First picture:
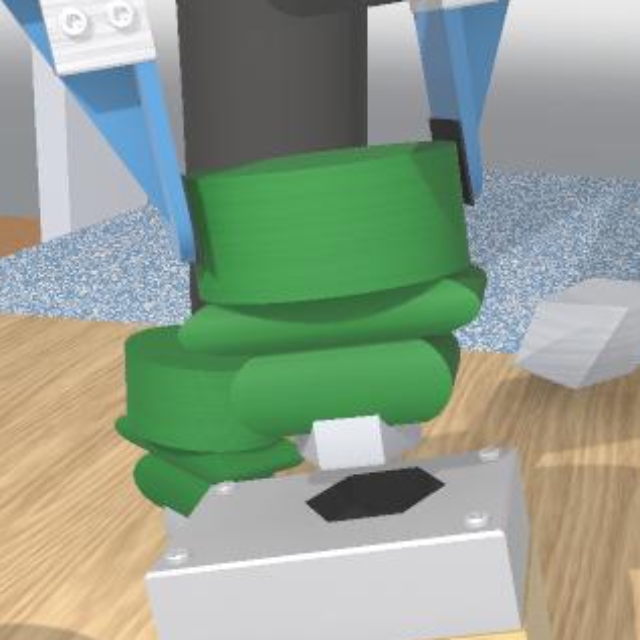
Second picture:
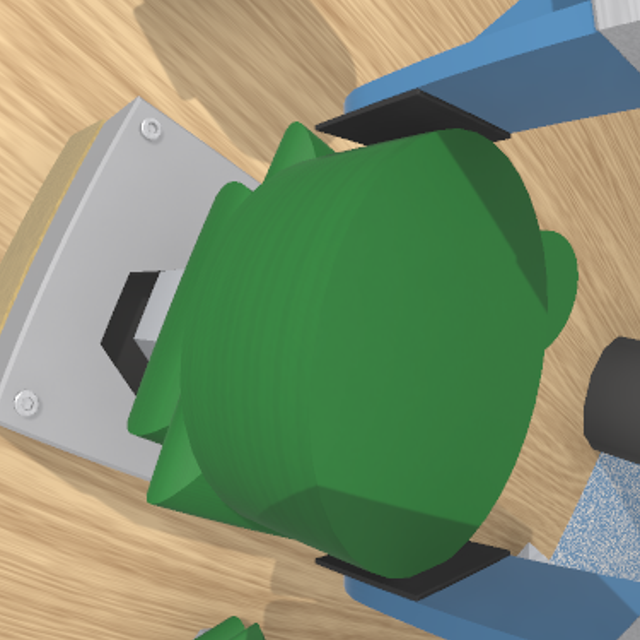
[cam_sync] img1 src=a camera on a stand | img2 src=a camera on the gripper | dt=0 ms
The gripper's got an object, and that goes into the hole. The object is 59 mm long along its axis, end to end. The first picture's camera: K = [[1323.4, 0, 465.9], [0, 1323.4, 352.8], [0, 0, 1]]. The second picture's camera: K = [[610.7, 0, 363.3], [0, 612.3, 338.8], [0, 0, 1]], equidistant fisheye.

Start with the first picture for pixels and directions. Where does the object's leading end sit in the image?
(360, 450)

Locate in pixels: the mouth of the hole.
(374, 493)

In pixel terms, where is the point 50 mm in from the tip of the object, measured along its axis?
(324, 207)

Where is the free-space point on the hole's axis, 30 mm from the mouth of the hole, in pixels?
(347, 354)

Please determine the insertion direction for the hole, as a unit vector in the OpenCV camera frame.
[0.16, 0.95, 0.25]

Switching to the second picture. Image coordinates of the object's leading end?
(192, 328)

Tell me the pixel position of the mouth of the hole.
(168, 335)

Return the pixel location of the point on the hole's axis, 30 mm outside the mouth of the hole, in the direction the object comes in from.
(253, 334)

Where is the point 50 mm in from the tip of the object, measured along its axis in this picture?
(397, 344)

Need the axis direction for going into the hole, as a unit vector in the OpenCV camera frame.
[-0.71, 0.00, 0.71]

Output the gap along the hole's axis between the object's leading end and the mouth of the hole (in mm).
9.7 mm

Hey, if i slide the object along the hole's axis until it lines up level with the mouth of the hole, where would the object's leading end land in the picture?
(169, 329)

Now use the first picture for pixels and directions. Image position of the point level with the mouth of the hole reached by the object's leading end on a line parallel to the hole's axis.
(369, 494)

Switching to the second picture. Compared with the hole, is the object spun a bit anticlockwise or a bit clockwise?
anticlockwise

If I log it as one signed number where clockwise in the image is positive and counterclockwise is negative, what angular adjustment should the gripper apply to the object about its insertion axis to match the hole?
2°

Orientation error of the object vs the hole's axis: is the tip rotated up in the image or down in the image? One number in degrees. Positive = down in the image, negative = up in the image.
-3

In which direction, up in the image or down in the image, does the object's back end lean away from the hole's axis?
Down
